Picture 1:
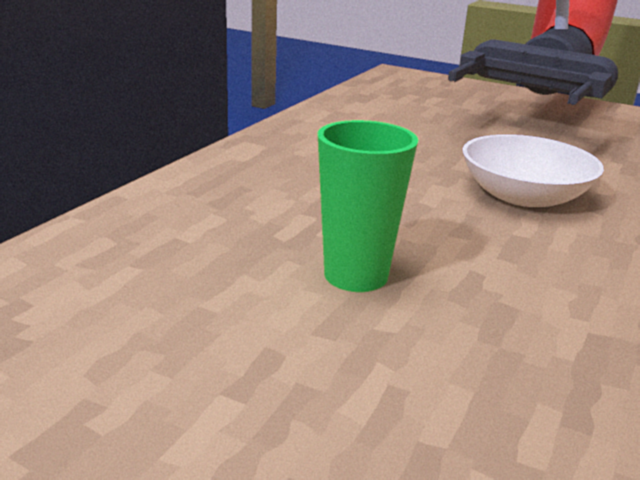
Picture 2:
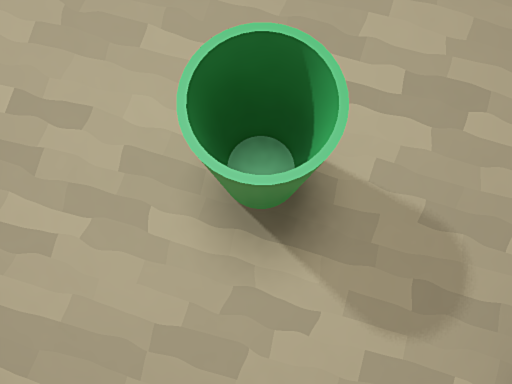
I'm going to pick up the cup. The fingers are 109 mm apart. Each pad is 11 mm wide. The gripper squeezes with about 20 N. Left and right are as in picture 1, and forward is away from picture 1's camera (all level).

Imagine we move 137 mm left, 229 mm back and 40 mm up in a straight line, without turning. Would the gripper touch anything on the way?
No.
